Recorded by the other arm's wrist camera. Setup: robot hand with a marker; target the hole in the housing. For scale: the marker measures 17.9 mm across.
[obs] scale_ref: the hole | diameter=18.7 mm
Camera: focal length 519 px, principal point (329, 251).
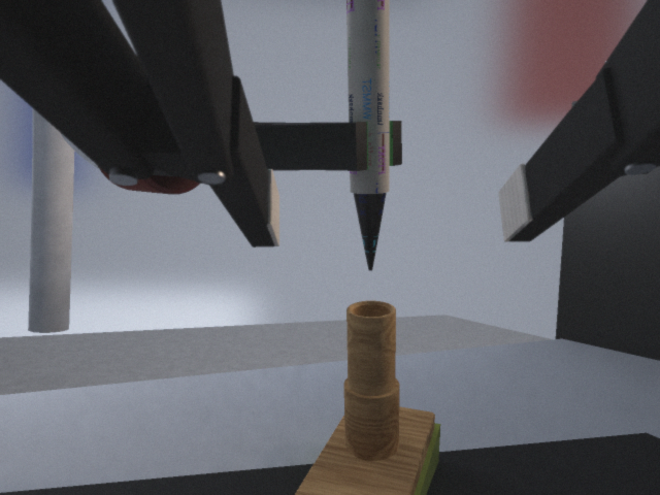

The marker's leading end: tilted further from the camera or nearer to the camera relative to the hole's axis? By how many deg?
0°
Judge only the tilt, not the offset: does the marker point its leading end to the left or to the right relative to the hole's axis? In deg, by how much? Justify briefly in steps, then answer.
Leading end at (370, 270)
50 mm back along its center line: (369, 163)
If it were straight, that would be at (369, 163)
The difference has a component of 0.5 px to the left
At about 2.23 px/mm, that's 0.5 / 2.23 = 0.2 mm
Its rear end leans asin(0.2 / 50) = 0° that way
Answer: 0°
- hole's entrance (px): (371, 308)
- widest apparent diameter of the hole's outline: 39 px
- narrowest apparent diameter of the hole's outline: 14 px
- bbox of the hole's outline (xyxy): [351, 302, 390, 315]
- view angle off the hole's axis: 69°
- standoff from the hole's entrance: 19.3 mm
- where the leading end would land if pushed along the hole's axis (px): (370, 308)
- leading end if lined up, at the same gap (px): (370, 270)
